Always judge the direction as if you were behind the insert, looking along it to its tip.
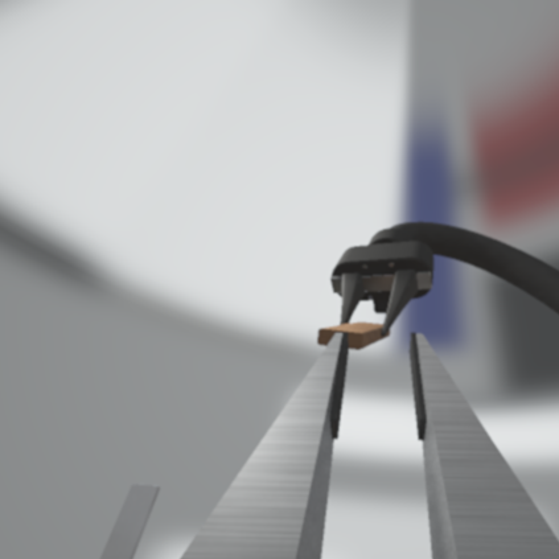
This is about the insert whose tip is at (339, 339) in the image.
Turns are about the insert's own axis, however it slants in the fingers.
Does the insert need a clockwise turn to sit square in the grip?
yes
